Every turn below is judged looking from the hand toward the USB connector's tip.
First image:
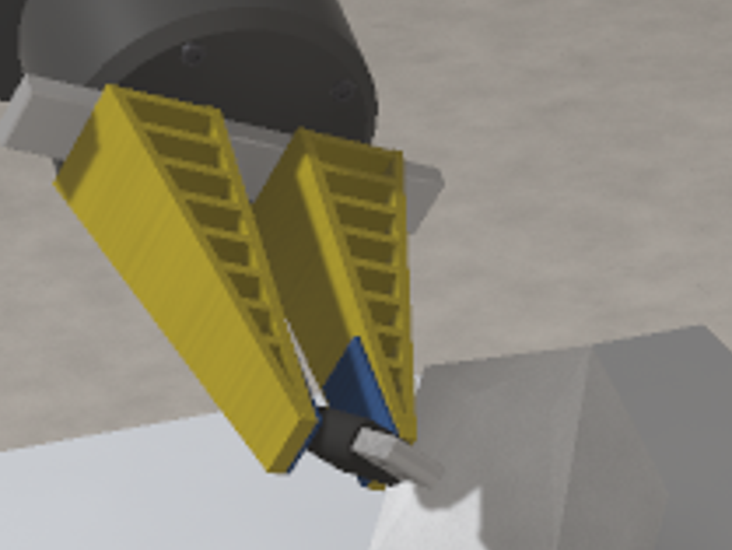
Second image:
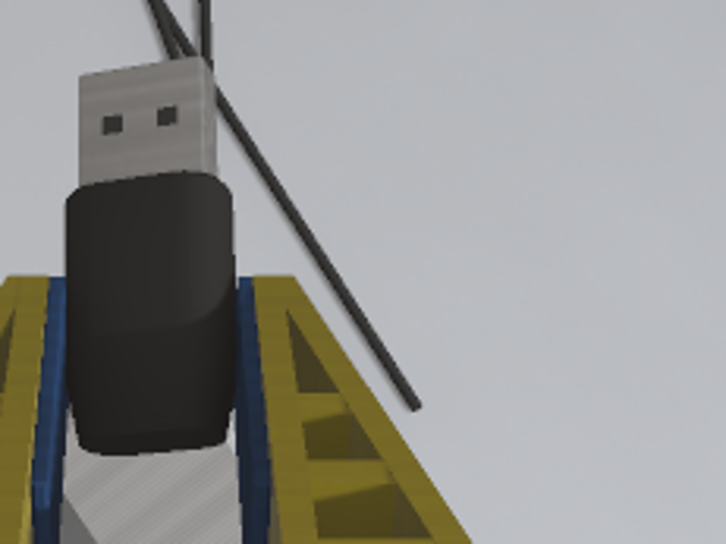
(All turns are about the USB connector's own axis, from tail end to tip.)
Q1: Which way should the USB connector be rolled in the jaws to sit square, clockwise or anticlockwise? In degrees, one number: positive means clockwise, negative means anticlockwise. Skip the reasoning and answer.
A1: 19
